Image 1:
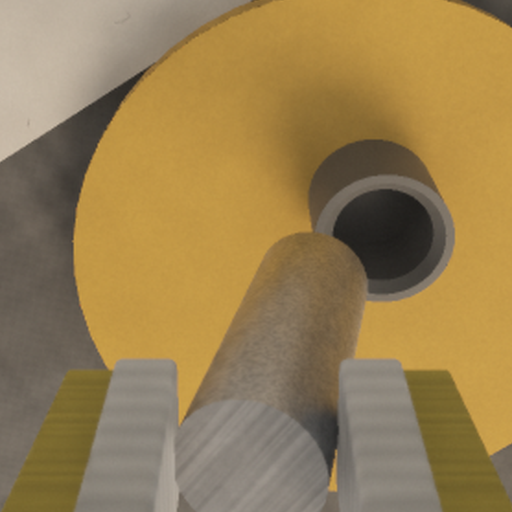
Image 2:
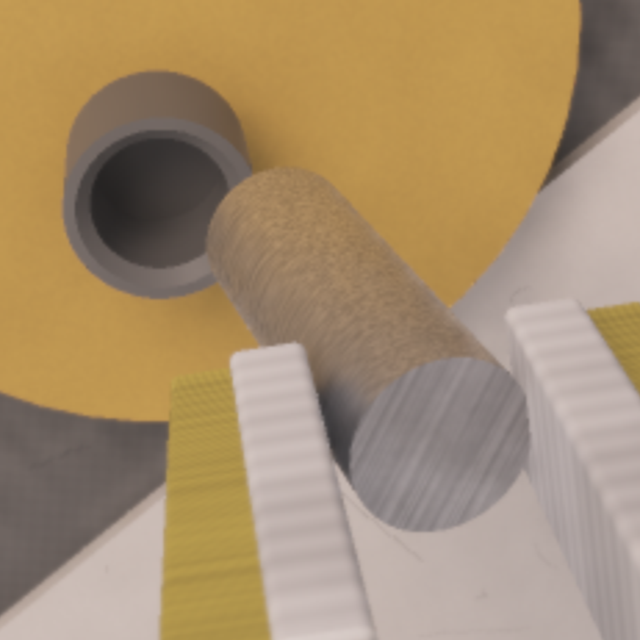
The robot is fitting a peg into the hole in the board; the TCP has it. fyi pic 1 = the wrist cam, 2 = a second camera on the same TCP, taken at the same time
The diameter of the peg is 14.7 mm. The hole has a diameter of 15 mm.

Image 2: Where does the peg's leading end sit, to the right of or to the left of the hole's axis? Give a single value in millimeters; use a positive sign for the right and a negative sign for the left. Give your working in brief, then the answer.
Leading end at [278, 237], hole at [160, 209]
Gap along the axis ≈ 11.8 mm
Pushed straight in, it lands at [266, 189]
Its miss has a component of 107.8 px to the right
Scale that way ≈ 9.53 px/mm
Offset = 107.8 / 9.53 = 11.3 mm
Answer: 11.3
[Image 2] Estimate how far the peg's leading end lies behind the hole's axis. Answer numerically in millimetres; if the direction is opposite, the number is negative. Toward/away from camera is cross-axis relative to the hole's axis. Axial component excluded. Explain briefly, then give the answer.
Image 2: leading end at [278, 237], hole at [160, 209]
Image 1: leading end at [312, 282], hole at [384, 240]
Let g be the gap along the axis, d the offset away from image 2's camera, and s the offset to the right in image 2
s ≈ 11.3 mm
In image 2 it looks 3.5 mm out along the axis: 0.41 g + 0.91 d - 0.08 s = 3.5
In image 1 it looks 2.7 mm out along the axis: 0.47 g - 0.83 d - 0.29 s = 2.7
Solving: g = 11.8 mm, d = -0.5 mm
Answer: -0.5
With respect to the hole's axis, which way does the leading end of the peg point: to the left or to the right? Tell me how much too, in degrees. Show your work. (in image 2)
Leading end at [278, 237]
30 mm back along its center line: [403, 396]
If it were straight, that would be at [320, 400]
The difference has a component of 83.7 px to the right
At about 12.77 px/mm, that's 83.7 / 12.77 = 6.6 mm
Its rear end leans asin(6.6 / 30) = 13° that way, so its leading end points to the left
Answer: left, 13°
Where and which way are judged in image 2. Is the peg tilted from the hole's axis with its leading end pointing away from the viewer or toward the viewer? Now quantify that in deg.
toward, 2°
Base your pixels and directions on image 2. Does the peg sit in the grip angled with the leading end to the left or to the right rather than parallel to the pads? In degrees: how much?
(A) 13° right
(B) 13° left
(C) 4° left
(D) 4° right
B
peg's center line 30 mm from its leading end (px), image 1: [265, 421]
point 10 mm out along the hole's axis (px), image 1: [395, 273]
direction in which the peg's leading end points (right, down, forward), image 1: [0.22, -0.24, 0.95]
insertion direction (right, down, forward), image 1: [0.00, -0.29, 0.96]
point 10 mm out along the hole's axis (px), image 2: [164, 251]
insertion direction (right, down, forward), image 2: [0.00, -0.28, 0.96]
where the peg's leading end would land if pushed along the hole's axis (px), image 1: [307, 242]
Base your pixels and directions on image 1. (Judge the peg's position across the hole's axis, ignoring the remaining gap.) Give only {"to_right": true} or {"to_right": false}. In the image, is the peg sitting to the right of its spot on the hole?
{"to_right": false}
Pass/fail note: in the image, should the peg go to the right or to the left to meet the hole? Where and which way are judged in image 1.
To the right
